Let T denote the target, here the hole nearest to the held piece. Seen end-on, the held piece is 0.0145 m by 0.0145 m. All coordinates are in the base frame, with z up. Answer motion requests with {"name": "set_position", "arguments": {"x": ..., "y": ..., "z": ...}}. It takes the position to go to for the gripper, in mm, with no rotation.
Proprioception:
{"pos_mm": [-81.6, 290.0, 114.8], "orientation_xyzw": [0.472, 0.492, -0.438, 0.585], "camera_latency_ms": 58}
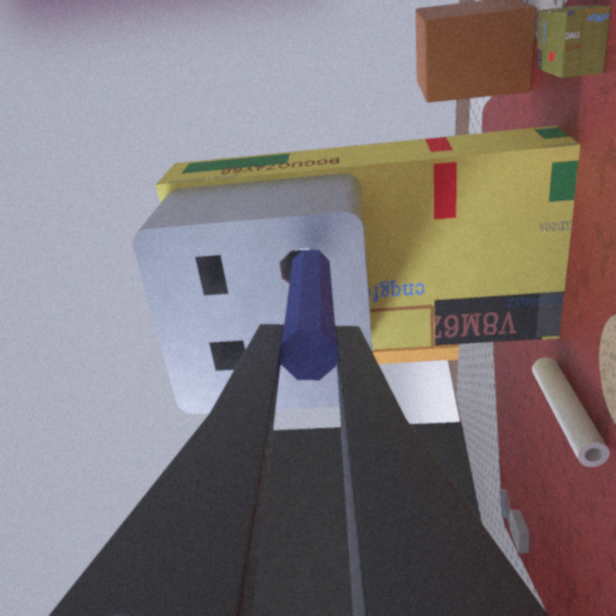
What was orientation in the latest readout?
[0.472, 0.492, -0.438, 0.585]
